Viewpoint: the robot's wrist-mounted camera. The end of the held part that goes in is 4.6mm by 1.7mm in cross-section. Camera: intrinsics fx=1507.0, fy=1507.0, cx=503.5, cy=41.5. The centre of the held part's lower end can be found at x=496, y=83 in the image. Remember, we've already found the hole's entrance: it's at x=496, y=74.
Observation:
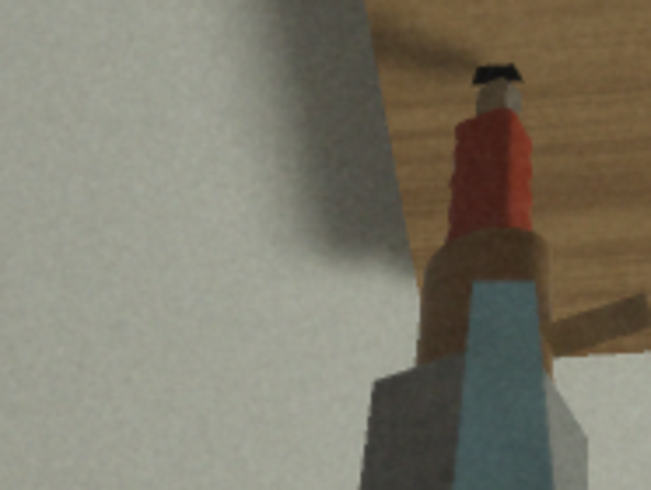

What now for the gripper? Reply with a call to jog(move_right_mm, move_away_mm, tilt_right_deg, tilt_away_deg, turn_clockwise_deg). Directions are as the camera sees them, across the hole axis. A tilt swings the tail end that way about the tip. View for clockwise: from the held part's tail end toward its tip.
jog(0.0, 0.0, 0, 0, 19)
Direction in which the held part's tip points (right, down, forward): [0.02, -0.54, 0.84]
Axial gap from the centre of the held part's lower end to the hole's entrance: 1.6 mm
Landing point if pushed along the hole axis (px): x=496, y=74
